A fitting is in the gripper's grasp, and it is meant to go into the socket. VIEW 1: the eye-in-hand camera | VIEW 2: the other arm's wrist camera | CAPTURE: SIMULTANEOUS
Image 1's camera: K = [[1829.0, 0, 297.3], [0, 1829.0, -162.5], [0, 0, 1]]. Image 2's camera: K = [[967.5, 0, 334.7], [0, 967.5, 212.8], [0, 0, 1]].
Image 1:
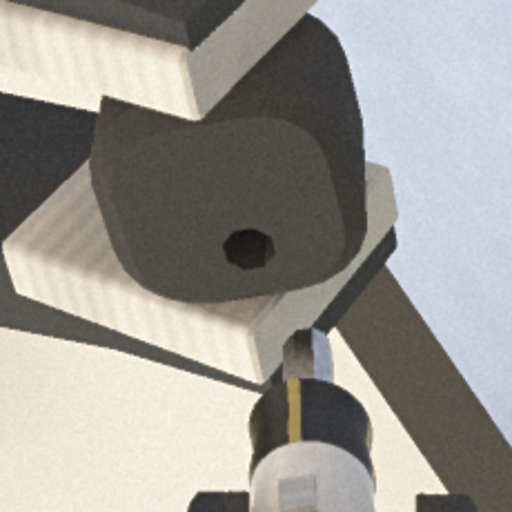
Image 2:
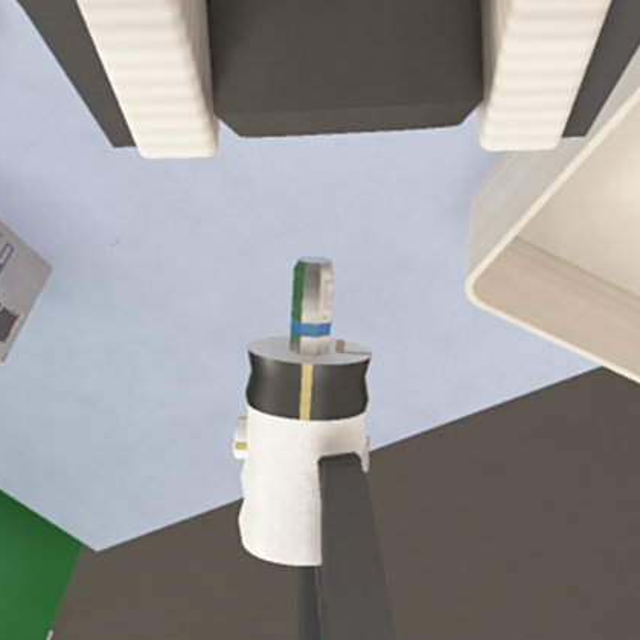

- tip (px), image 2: (314, 259)
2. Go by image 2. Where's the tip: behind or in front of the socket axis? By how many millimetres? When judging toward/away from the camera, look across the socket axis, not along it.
behind, 5.6 mm
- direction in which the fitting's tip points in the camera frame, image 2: [0.06, -0.99, -0.14]
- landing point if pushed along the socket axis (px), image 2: (306, 128)
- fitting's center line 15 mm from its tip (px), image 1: (312, 486)
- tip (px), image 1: (307, 341)
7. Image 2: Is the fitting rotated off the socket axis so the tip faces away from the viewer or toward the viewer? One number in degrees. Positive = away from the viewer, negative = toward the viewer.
-1.3
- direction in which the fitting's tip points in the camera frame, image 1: [-0.03, -0.54, 0.84]
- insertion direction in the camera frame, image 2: [-0.05, -0.99, -0.13]
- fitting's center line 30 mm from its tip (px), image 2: (299, 532)
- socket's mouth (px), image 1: (248, 249)
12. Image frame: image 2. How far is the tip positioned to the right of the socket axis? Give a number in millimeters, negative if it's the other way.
0.4
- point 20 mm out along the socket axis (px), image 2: (315, 334)
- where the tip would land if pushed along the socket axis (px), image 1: (308, 240)
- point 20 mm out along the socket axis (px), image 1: (240, 404)
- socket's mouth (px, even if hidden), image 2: (303, 130)
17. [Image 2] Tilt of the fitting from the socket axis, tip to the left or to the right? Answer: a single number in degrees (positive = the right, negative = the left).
6.4
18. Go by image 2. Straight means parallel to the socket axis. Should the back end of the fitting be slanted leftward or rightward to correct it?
It should be slanted rightward.
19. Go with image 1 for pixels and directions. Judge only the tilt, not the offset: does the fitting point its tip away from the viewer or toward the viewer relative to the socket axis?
toward
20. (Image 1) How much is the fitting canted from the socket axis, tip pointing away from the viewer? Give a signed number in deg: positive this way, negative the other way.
-6.1
